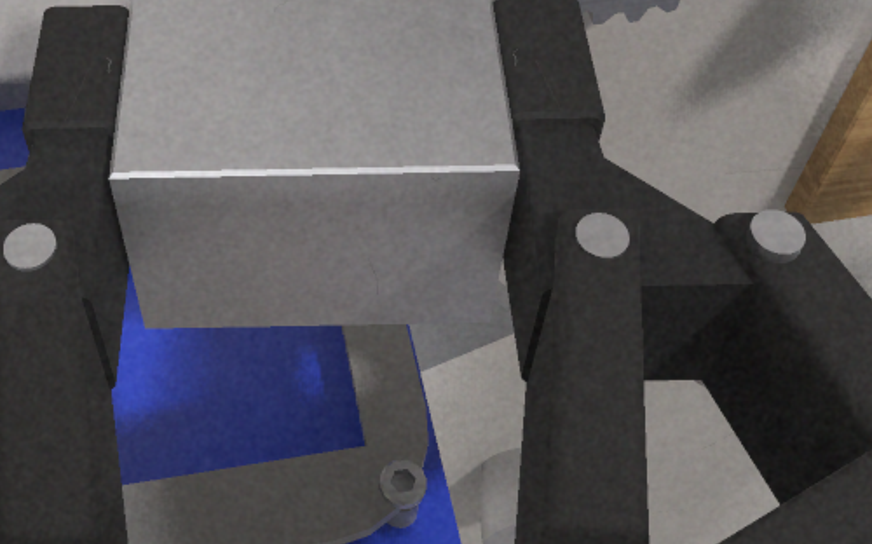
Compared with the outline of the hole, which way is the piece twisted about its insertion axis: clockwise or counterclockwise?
It's twisted clockwise.
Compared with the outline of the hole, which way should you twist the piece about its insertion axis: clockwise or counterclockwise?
Twist it counterclockwise.
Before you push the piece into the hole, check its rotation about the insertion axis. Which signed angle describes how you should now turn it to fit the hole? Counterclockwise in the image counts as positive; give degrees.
+8°
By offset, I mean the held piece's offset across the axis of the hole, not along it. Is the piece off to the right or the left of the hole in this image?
The right
